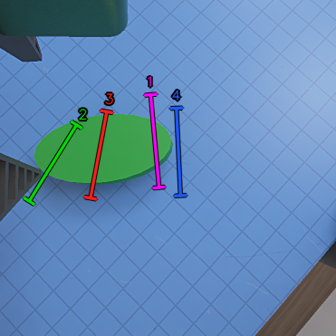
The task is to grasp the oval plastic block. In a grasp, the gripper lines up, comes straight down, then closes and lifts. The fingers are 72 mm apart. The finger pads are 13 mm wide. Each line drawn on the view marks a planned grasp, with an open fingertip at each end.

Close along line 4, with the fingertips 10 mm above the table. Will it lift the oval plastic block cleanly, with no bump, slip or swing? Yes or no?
No
